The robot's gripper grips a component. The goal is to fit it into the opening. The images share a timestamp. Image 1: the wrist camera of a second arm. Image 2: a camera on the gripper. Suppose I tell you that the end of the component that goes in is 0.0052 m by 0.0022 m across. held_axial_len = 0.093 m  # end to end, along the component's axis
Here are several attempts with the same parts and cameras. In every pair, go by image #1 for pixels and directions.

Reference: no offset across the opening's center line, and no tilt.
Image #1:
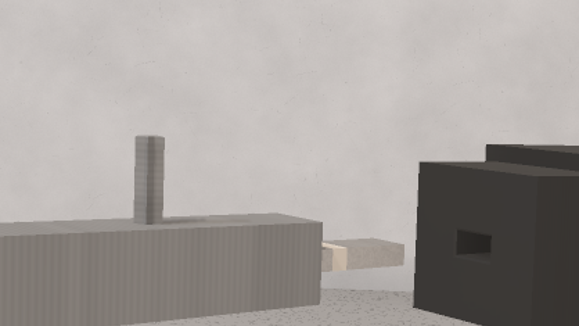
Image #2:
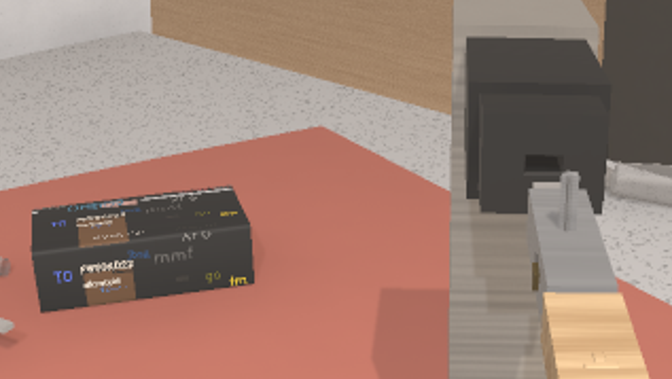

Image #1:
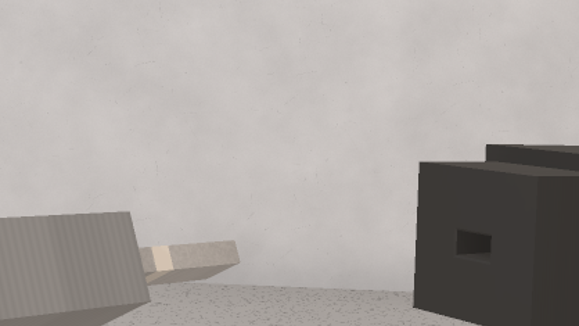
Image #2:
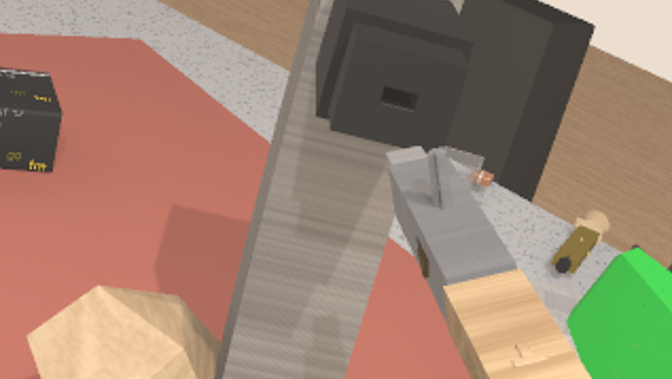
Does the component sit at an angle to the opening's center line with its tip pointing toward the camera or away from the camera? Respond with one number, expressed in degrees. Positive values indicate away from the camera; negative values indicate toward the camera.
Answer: 8.1

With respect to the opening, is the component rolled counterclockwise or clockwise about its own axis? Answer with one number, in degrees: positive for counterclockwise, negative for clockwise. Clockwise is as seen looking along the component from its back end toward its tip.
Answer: 24.1

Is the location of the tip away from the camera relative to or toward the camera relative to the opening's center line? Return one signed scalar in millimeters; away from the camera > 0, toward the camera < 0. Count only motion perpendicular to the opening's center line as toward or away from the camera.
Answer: 1.4

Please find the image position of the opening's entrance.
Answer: [471, 245]

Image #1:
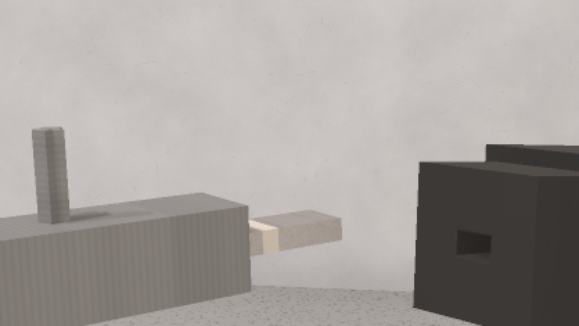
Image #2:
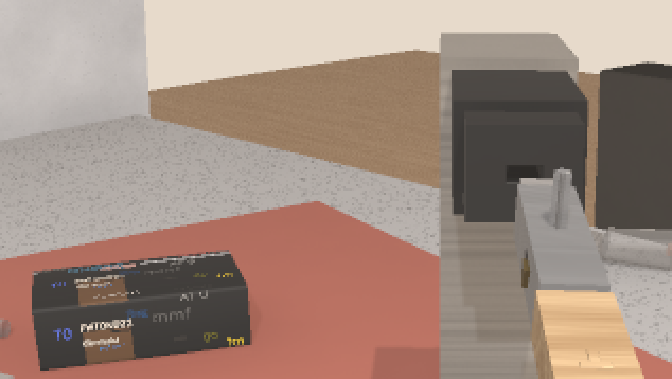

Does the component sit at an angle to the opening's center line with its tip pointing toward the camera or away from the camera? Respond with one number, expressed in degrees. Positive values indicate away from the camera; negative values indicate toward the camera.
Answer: 0.0

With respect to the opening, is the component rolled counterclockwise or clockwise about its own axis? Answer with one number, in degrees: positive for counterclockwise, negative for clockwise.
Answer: -2.9

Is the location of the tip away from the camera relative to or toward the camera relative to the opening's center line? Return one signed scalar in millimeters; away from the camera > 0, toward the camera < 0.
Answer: -0.9

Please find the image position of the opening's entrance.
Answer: [471, 245]

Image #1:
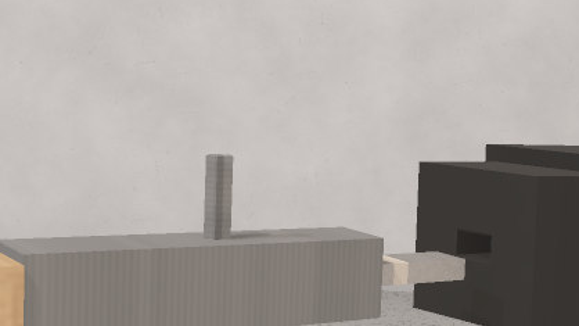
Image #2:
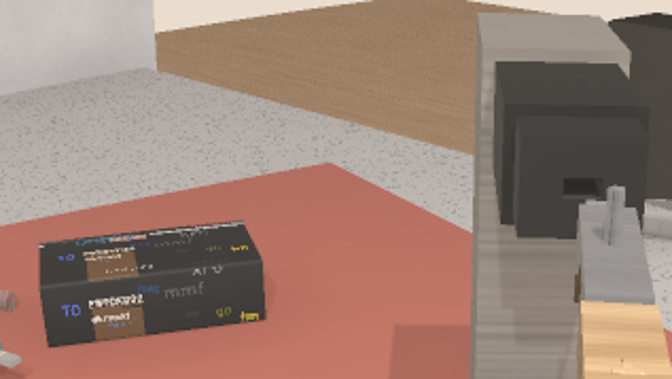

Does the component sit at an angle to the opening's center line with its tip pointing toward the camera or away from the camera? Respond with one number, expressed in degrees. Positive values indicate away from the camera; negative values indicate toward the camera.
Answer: -5.3

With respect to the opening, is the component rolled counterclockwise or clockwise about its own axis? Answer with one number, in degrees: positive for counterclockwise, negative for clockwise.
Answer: -0.9

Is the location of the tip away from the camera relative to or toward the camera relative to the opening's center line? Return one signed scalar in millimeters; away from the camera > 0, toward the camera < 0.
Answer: -2.2

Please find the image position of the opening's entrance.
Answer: [471, 245]

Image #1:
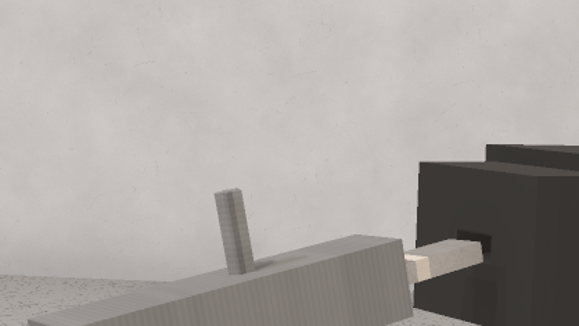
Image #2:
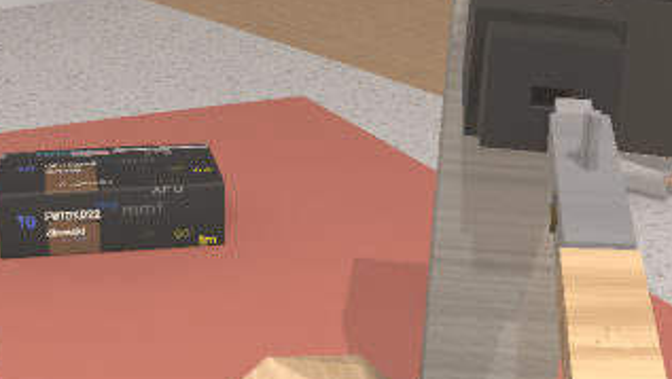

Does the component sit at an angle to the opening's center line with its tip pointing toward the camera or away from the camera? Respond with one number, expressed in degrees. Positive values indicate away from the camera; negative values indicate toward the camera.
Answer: -2.7

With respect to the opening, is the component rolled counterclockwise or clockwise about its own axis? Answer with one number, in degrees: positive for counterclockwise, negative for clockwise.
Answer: 3.7

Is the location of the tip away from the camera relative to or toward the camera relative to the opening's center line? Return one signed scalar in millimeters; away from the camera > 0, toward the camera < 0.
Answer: -2.7

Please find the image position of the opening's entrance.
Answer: [471, 245]

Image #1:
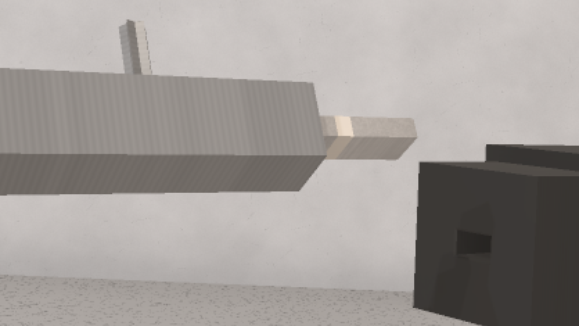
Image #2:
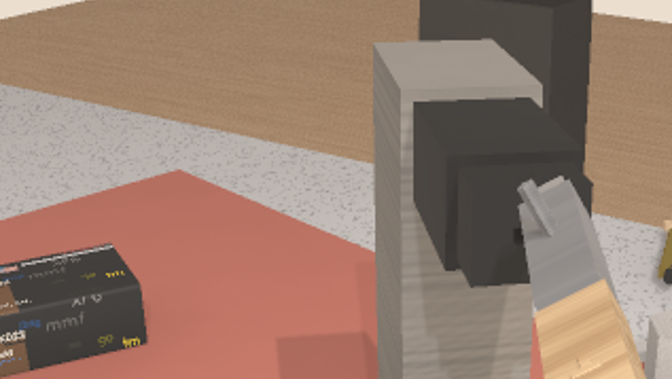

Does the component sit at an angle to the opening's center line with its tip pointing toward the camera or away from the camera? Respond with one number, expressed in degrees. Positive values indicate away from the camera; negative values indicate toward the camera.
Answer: -11.0

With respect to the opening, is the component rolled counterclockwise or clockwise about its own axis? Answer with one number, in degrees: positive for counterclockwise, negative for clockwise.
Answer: 30.1

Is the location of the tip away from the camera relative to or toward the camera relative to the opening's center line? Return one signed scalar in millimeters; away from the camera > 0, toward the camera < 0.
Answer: -1.2

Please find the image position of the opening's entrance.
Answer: [471, 245]
